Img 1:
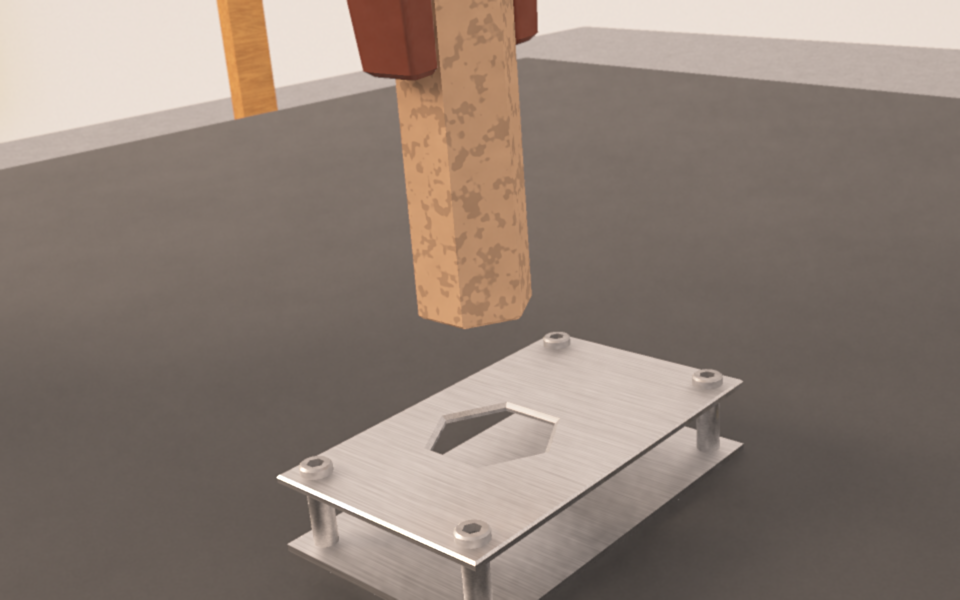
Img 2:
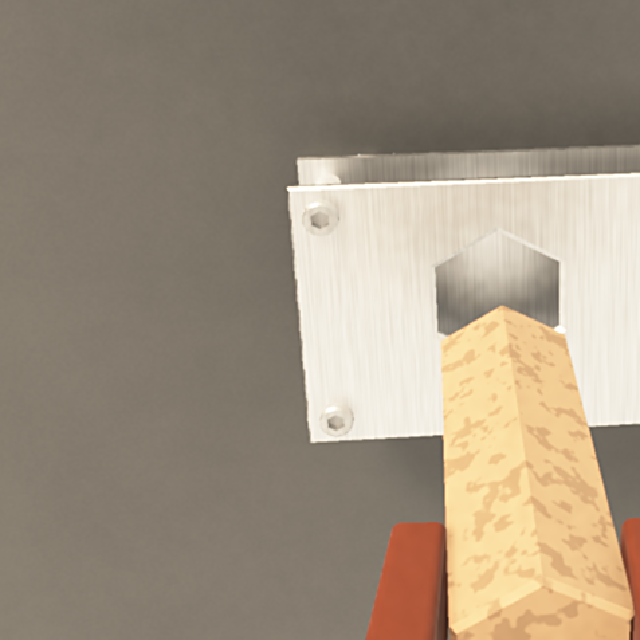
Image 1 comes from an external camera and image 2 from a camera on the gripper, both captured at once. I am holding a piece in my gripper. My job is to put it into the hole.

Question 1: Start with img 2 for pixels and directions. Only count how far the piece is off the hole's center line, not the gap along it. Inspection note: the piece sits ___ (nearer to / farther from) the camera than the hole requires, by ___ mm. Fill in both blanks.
Nearer to, 1.1 mm
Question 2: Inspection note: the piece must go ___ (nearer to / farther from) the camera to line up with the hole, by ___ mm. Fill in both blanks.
Farther from, 1.1 mm
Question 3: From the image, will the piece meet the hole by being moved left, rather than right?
No
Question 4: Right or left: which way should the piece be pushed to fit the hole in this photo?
It should be pushed to the right.
